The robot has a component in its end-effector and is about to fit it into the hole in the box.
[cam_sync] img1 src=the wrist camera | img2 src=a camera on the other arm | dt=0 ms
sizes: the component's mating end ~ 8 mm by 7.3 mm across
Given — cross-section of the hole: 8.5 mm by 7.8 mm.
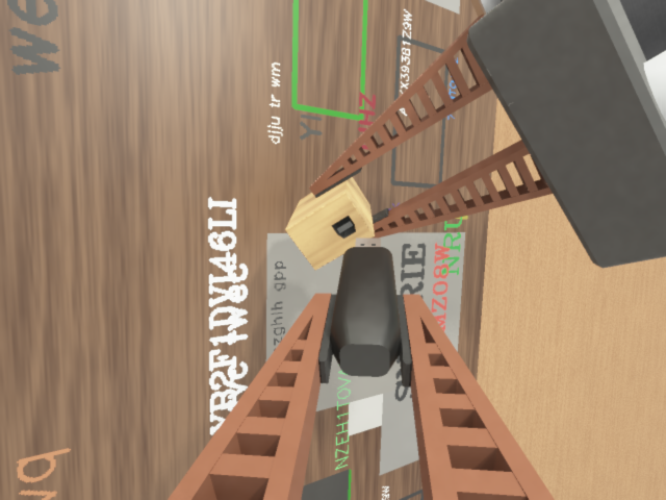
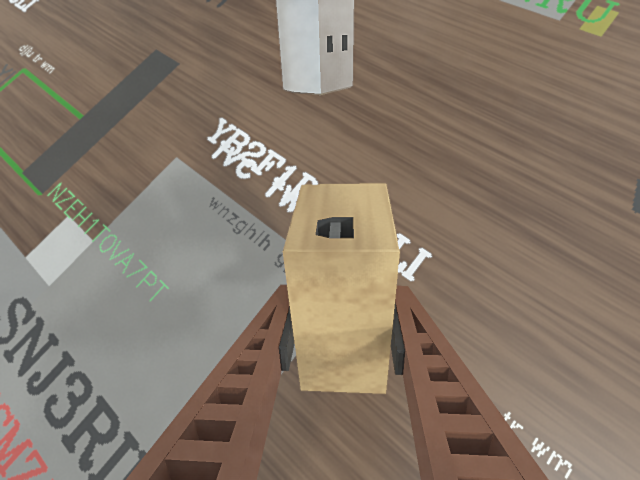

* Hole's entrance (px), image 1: (344, 227)
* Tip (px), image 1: (368, 248)
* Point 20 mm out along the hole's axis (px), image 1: (343, 247)
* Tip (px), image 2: (316, 90)
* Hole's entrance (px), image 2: (334, 227)
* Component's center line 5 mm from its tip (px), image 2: (314, 49)
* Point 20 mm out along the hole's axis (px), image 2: (332, 130)
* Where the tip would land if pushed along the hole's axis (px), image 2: (324, 252)
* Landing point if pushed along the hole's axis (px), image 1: (365, 220)
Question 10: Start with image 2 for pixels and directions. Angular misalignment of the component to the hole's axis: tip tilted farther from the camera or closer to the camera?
Closer
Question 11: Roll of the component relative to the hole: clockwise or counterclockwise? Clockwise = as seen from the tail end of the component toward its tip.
Clockwise
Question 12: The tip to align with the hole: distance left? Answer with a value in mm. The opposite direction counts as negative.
-2.3
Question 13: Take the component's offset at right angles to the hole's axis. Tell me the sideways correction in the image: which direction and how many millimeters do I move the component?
Right, 2.3 mm
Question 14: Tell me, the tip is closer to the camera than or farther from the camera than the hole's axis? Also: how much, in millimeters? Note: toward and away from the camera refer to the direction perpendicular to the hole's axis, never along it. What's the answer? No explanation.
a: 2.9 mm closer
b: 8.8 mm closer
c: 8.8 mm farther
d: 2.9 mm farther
b
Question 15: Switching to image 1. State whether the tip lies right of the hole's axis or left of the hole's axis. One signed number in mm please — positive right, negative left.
8.5
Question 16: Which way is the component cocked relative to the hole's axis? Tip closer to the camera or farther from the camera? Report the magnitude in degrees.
Closer, 1.1°
